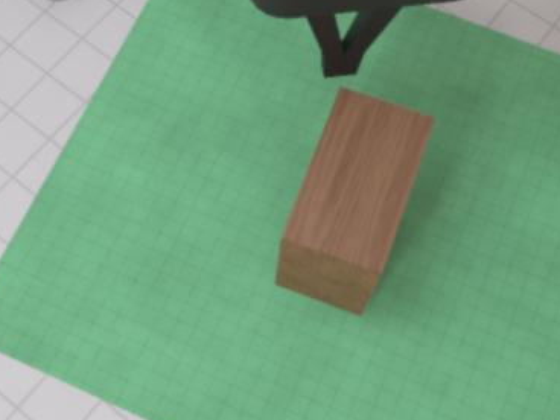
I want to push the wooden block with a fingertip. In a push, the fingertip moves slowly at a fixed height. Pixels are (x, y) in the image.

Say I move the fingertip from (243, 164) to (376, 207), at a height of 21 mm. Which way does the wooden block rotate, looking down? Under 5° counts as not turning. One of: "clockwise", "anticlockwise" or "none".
clockwise
